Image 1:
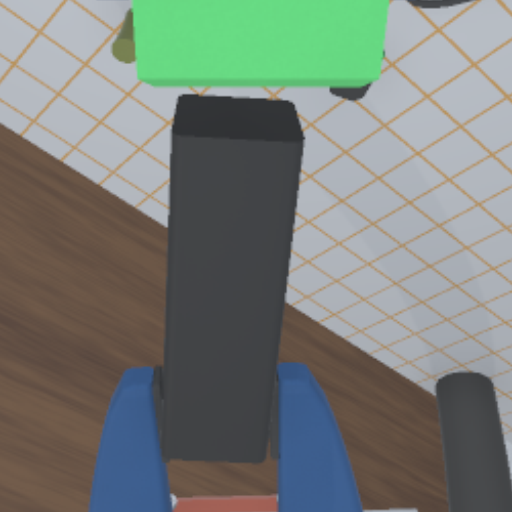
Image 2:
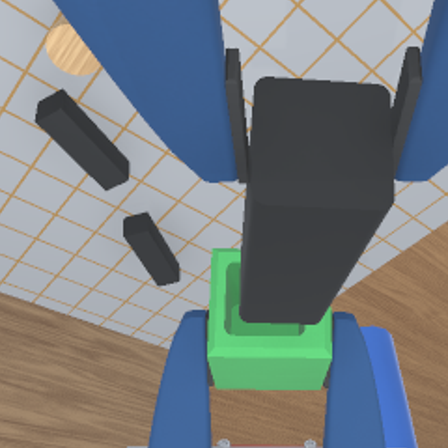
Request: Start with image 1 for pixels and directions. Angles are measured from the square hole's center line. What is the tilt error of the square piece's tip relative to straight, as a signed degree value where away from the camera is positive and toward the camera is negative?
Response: +6°
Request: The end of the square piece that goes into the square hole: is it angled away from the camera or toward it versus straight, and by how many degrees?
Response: Away from the camera, 6°
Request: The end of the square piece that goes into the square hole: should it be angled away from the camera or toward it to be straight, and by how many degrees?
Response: Toward the camera, 6°
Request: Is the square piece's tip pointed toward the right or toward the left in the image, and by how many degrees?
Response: Toward the right, 3°
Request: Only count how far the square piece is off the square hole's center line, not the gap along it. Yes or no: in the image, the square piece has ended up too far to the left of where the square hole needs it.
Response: Yes
